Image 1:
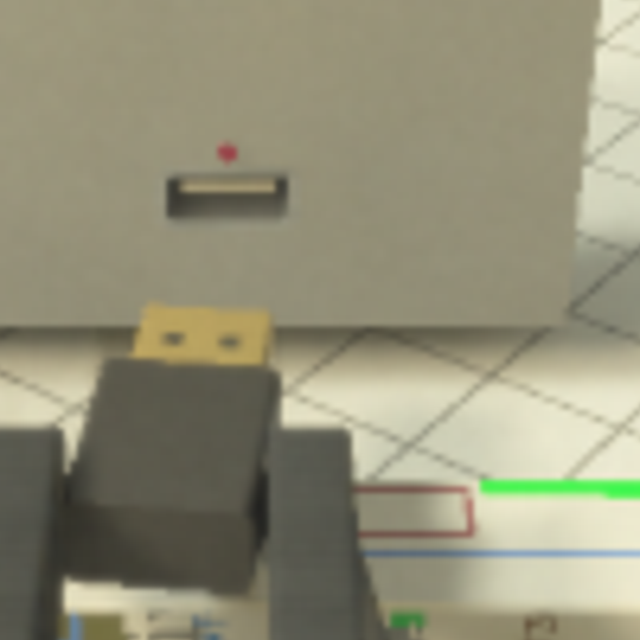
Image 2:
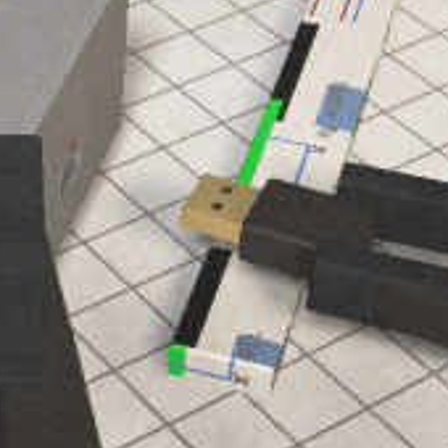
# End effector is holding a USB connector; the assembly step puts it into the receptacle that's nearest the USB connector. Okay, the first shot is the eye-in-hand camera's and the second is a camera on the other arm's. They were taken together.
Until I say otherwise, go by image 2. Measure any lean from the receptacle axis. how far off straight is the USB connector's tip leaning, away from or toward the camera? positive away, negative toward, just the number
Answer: +4.9°
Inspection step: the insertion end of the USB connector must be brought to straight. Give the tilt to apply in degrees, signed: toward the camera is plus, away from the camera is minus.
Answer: 4.9°
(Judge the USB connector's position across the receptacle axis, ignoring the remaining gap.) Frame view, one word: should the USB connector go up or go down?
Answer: up
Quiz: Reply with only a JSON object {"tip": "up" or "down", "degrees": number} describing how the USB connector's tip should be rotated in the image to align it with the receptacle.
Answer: {"tip": "down", "degrees": 4.1}
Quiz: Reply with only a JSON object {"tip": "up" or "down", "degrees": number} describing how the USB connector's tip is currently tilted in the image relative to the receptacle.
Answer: {"tip": "up", "degrees": 4.1}
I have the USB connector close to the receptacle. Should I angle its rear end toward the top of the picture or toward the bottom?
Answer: Top
